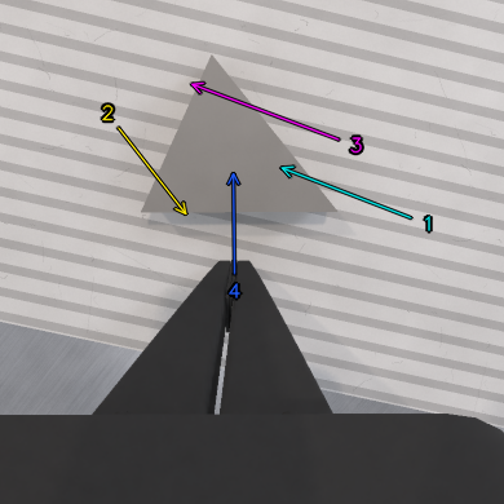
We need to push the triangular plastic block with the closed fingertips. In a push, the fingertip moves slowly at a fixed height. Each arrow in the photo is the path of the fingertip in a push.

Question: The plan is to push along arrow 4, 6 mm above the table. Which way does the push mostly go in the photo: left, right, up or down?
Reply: up

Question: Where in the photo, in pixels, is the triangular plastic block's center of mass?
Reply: (231, 158)

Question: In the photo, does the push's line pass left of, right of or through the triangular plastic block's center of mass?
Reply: Through it

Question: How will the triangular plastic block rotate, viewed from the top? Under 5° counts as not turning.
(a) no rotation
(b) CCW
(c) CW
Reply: a
